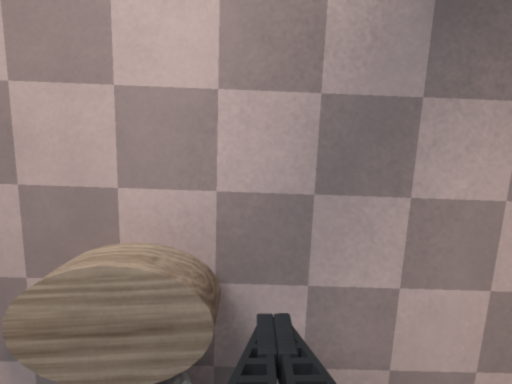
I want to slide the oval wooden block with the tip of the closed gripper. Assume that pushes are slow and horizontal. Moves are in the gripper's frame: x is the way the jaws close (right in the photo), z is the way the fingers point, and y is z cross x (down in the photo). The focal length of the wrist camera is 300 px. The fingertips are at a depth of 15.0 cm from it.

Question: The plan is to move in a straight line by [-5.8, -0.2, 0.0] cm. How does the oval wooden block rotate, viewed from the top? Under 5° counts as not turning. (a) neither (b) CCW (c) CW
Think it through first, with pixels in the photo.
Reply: The push goes from [273, 326] to [155, 323].
In the photo, it goes mostly left.
The center of mass is at [123, 311]. Projected to the push's height, it's at [116, 320].
The push's line passes through the center of mass.
Pushing left, through the center of mass, slides it with almost no turn.
Answer: a
